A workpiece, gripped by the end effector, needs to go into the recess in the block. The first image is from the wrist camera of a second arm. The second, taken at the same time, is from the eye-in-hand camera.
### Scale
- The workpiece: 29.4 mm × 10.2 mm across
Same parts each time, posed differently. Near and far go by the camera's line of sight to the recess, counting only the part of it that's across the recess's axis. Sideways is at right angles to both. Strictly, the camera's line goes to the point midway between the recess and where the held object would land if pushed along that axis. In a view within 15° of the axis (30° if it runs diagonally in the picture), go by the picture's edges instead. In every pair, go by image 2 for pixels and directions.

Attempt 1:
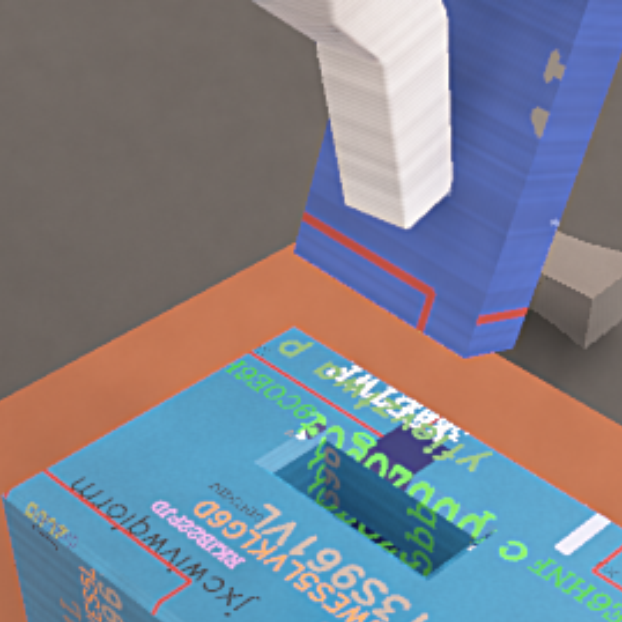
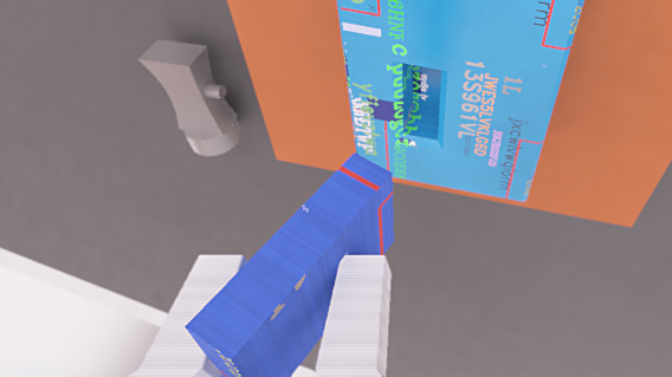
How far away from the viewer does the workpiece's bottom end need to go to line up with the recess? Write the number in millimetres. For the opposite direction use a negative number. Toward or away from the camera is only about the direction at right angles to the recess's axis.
0
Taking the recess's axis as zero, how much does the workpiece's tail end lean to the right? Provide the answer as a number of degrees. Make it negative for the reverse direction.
-19
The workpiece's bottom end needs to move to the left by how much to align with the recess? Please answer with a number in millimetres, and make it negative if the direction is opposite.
-3
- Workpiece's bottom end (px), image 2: (375, 199)
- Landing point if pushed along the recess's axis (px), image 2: (410, 106)

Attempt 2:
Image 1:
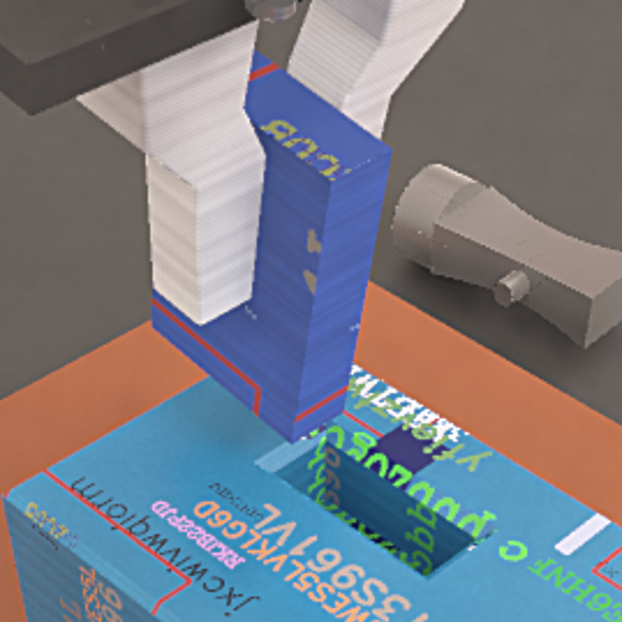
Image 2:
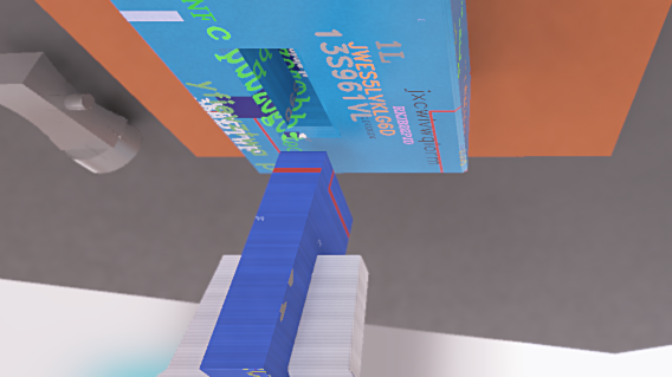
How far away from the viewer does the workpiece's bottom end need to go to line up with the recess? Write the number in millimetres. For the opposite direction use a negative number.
-21
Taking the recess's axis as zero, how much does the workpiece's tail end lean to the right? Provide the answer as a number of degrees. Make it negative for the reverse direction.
-4
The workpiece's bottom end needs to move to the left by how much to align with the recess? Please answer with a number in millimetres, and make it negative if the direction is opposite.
11
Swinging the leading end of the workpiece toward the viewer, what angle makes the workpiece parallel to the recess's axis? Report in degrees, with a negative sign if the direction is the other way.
8
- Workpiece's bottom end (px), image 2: (319, 188)
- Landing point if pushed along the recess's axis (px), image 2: (327, 150)

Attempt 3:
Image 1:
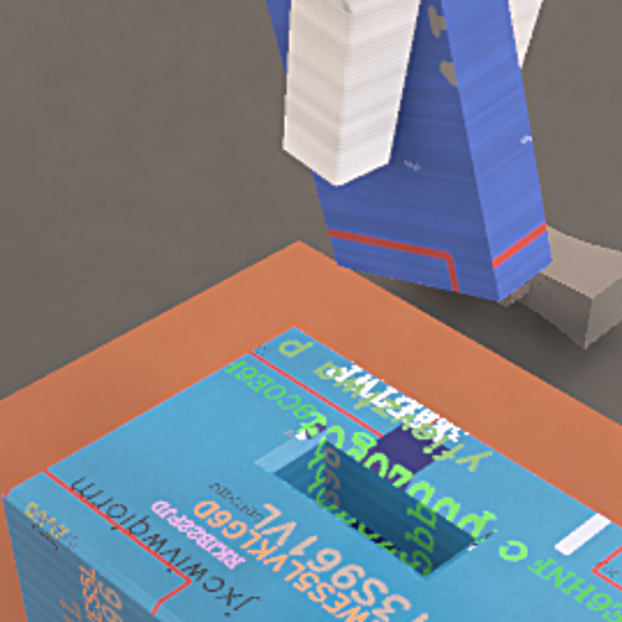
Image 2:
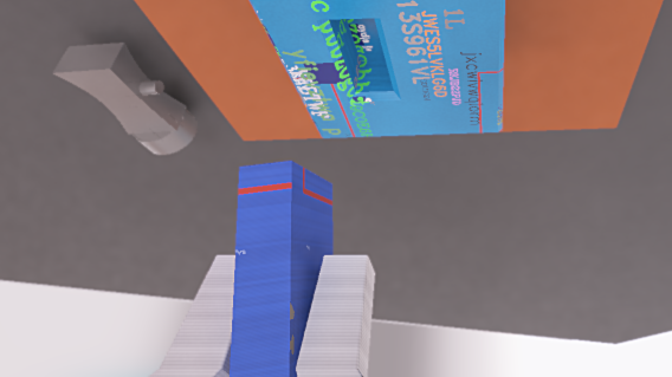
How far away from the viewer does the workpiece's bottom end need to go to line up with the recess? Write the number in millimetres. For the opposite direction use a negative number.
-6
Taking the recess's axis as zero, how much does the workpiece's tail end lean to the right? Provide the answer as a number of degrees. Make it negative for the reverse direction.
10
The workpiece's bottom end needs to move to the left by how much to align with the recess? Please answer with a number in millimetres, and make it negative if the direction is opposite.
-12
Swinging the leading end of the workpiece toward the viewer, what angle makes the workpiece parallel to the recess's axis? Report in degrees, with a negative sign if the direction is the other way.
-14
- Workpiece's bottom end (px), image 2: (291, 176)
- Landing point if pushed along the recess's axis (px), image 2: (314, 70)

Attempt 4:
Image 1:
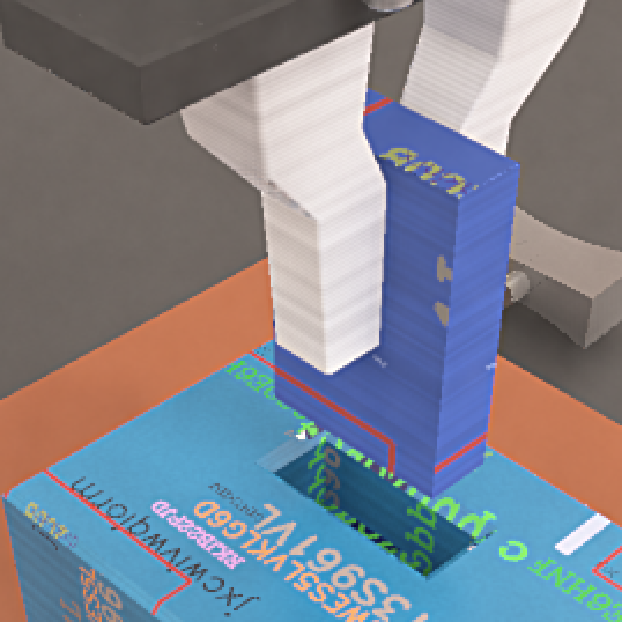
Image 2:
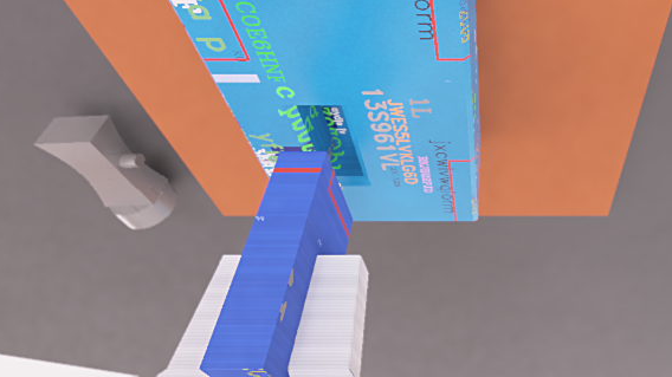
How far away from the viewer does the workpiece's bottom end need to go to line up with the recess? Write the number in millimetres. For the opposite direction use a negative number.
0
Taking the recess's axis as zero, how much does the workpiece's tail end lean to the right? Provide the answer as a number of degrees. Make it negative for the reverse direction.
0
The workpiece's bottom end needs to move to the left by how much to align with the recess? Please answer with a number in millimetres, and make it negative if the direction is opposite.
0
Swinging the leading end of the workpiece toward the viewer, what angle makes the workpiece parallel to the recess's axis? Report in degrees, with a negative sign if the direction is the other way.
0
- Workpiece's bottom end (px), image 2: (319, 188)
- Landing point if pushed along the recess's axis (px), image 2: (330, 149)

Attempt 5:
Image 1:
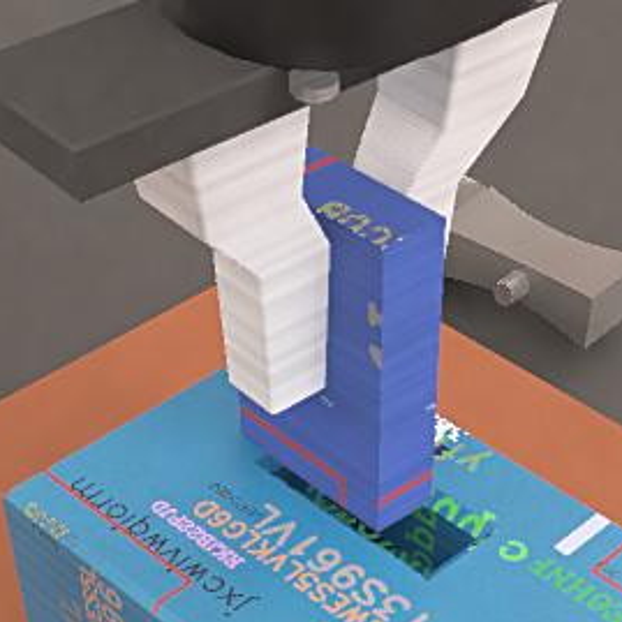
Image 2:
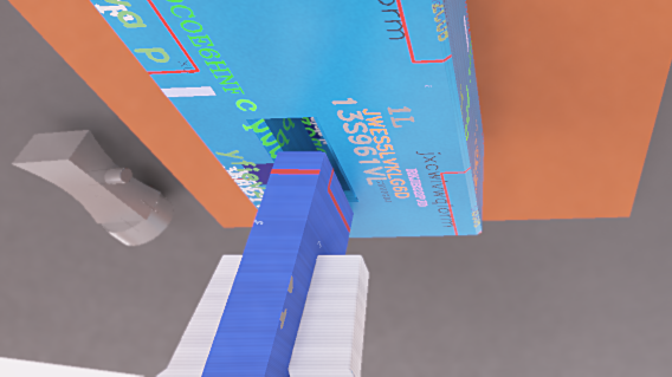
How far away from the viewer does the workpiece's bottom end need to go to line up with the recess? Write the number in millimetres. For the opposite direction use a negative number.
-7
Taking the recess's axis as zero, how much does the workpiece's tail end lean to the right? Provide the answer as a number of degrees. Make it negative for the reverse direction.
1
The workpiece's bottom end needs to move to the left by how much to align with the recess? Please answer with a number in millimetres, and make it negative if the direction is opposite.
4
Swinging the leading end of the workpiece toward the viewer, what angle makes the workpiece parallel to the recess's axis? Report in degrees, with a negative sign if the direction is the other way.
-2
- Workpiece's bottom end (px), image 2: (319, 185)
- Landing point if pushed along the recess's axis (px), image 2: (320, 182)
